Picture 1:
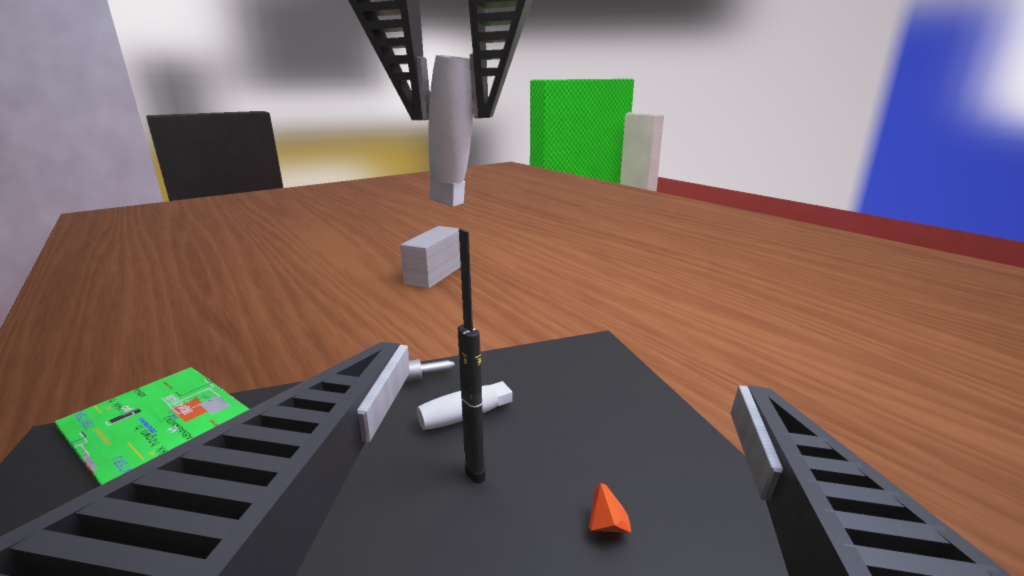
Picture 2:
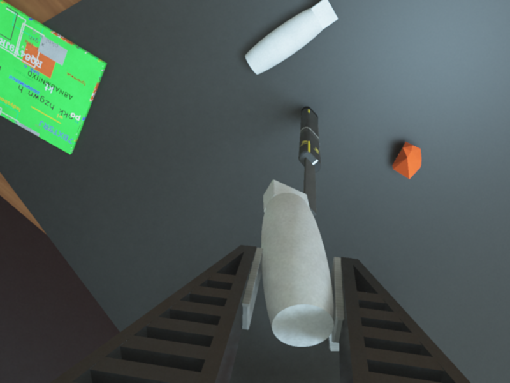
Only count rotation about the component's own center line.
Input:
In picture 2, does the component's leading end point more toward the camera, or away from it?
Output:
away
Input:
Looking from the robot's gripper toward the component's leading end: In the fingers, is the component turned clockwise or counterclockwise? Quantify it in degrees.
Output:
26 deg clockwise
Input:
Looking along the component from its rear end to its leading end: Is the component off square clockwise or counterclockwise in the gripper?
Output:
clockwise
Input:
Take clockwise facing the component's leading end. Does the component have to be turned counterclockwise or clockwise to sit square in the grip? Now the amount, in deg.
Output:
26 deg clockwise
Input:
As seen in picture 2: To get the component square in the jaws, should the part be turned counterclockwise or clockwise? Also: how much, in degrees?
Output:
26 deg counterclockwise
